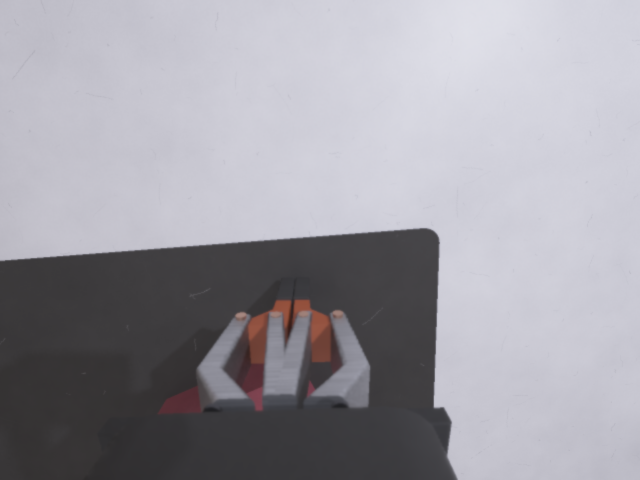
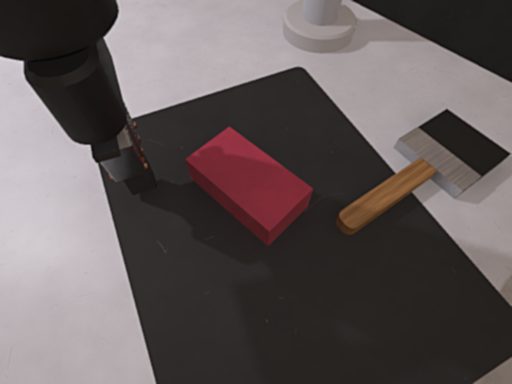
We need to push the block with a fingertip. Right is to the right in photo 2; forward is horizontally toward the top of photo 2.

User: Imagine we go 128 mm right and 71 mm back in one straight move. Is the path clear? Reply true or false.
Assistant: false
